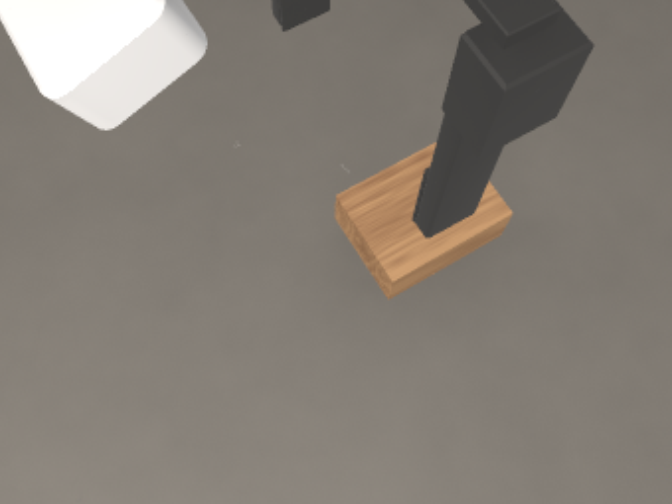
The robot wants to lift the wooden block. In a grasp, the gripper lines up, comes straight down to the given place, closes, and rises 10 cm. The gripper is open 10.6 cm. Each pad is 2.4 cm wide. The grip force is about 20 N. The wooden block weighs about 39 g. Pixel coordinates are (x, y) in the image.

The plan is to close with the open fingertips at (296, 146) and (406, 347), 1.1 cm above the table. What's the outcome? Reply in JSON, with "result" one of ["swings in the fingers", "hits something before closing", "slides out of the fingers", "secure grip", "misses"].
{"result": "secure grip"}
